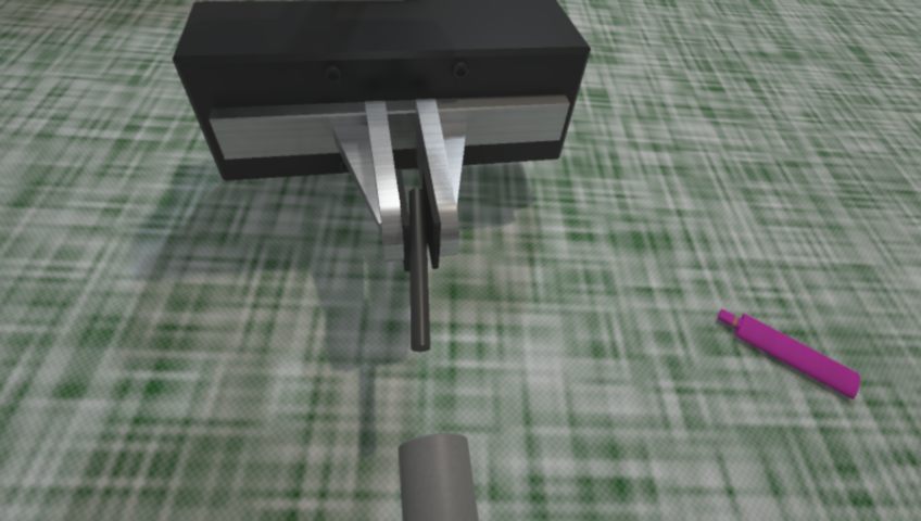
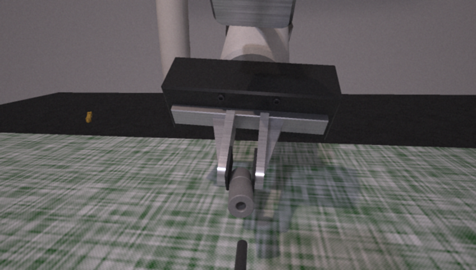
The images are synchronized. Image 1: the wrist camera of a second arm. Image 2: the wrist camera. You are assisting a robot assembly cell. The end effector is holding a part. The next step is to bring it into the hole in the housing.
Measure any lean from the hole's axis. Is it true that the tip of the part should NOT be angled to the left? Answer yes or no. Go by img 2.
no
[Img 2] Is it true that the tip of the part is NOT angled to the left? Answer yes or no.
yes
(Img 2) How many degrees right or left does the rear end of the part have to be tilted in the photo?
4° right.
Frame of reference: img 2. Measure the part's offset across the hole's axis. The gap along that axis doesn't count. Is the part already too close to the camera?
No
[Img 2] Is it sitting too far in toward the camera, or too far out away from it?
Too far out away from it
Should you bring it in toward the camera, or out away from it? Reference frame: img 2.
In toward the camera
